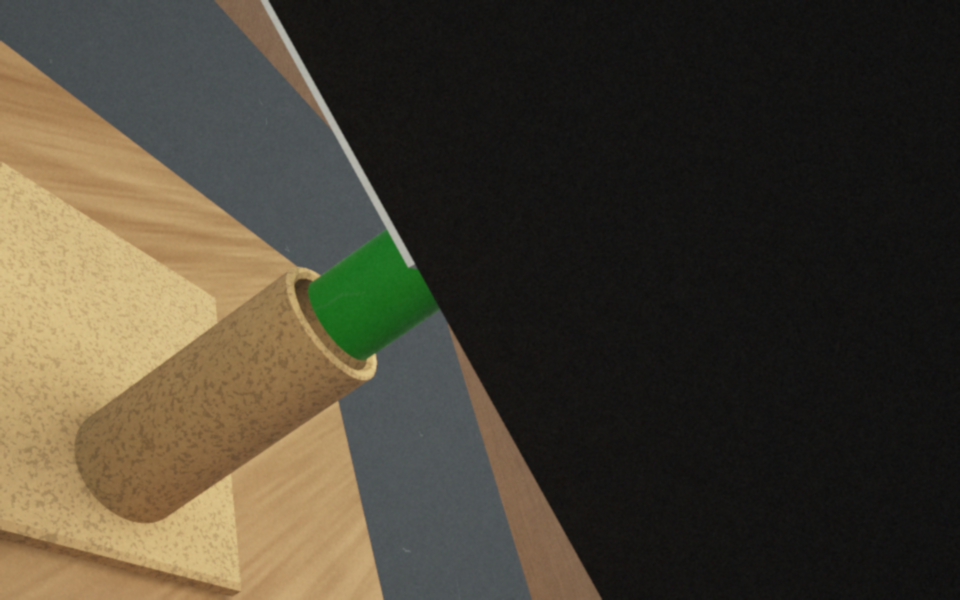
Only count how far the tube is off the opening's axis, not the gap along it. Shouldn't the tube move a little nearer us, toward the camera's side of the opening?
No
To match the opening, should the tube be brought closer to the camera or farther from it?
Farther
